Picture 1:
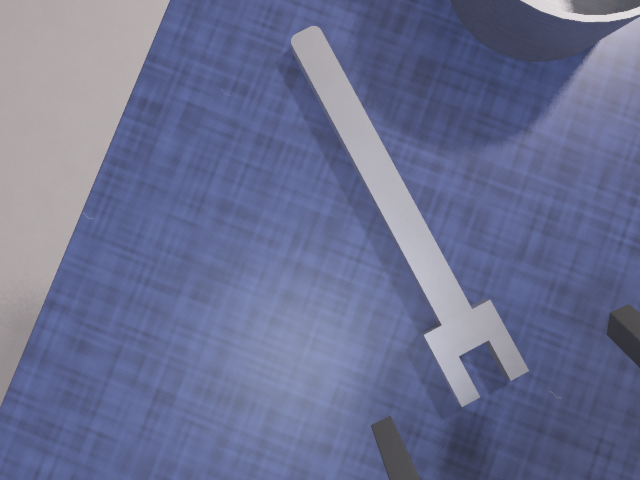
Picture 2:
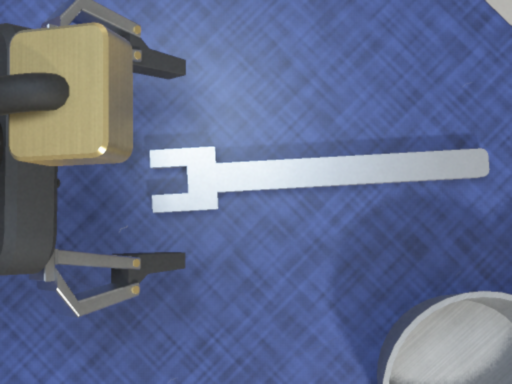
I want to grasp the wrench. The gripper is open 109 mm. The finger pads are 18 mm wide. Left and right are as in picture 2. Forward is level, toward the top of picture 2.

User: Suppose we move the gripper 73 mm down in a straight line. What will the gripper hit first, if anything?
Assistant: The table
